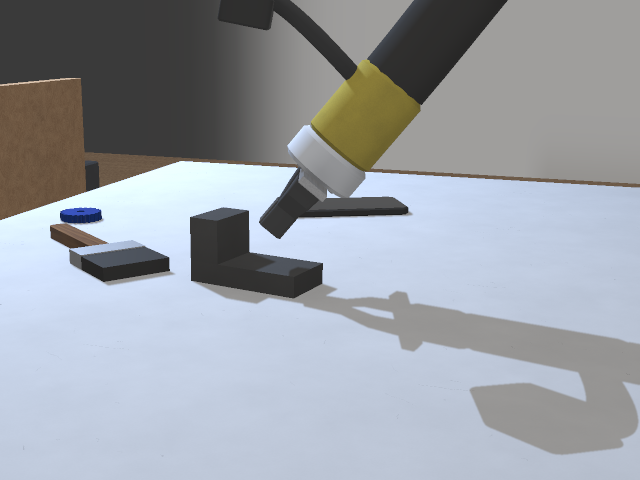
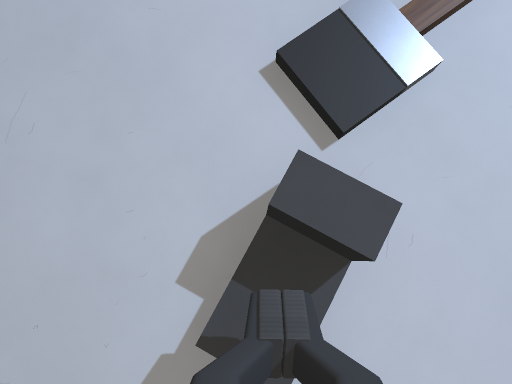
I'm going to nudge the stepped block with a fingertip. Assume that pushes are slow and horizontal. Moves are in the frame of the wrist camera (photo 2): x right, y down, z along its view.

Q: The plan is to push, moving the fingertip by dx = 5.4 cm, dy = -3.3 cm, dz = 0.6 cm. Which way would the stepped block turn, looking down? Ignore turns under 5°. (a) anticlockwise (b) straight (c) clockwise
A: a

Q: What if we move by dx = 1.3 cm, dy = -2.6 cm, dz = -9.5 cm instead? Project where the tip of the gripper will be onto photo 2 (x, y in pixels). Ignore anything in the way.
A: [409, 334]

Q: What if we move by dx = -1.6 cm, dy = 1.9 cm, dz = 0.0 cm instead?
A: [241, 356]

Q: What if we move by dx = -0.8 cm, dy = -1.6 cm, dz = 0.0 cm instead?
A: [259, 269]

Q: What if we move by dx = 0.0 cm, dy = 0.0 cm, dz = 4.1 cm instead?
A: [274, 283]

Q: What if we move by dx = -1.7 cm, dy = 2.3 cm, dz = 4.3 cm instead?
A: [242, 328]

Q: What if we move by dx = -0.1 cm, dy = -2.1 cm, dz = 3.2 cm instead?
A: [273, 245]
